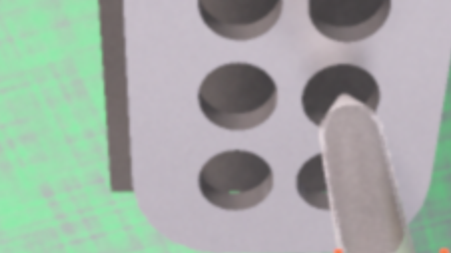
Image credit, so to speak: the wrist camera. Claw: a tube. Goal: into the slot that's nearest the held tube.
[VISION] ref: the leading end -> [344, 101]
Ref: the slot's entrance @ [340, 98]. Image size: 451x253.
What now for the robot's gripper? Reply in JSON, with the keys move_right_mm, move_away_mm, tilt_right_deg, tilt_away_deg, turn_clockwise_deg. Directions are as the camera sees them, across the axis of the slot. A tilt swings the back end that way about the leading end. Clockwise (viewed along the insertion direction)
{"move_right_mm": -0.4, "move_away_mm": -0.5, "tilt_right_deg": 0, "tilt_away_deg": 0, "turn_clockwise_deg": 0}
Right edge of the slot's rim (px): [379, 90]
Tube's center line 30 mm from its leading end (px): [370, 223]
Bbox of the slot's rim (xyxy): [301, 64, 380, 131]
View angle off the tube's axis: 32.5°
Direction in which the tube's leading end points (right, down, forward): [-0.09, -0.59, 0.80]

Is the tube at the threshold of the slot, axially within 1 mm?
Yes
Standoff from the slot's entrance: 0.2 mm
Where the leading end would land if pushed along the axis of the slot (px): [344, 100]
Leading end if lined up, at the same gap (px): [341, 98]
